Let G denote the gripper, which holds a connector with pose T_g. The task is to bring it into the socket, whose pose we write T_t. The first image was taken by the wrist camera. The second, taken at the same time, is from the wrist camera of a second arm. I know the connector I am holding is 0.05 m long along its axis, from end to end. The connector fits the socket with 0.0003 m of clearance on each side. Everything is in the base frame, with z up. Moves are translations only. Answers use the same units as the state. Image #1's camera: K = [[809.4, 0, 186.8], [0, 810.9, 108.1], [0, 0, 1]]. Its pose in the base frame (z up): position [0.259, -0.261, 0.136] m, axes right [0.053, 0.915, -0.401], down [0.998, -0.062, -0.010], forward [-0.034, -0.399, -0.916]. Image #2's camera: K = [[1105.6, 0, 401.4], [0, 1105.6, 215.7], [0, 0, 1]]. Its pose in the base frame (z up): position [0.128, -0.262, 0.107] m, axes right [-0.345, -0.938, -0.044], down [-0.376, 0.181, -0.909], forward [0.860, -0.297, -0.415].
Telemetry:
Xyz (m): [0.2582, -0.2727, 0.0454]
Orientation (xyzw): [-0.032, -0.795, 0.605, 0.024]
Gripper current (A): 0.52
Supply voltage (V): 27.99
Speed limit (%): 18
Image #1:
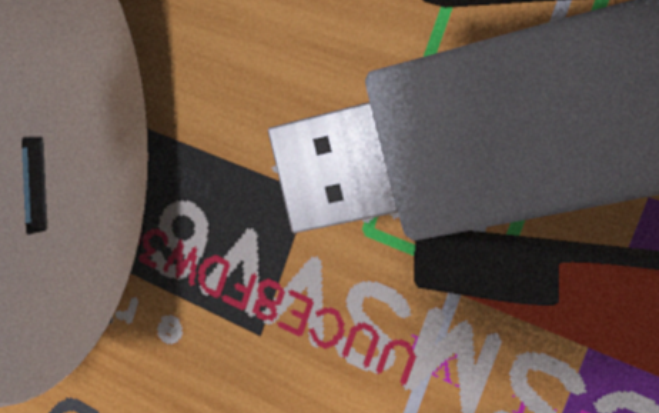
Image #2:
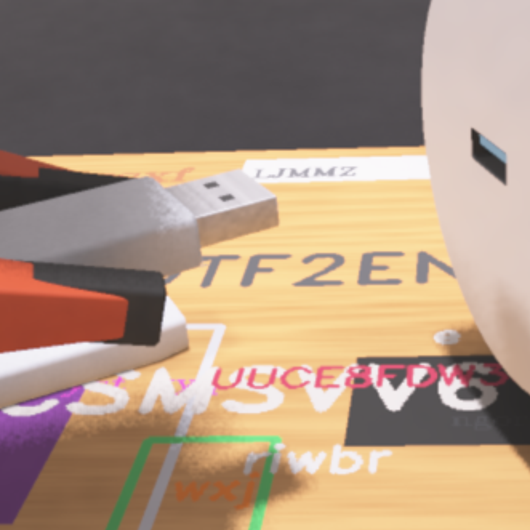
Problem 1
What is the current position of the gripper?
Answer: [0.2582, -0.2727, 0.0454]

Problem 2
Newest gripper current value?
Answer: 0.52 A

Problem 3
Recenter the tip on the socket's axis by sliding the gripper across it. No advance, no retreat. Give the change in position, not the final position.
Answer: [-0.0002, 0.0000, 0.0000]

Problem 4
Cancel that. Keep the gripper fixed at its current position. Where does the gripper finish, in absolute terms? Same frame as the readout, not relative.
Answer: [0.2582, -0.2727, 0.0454]
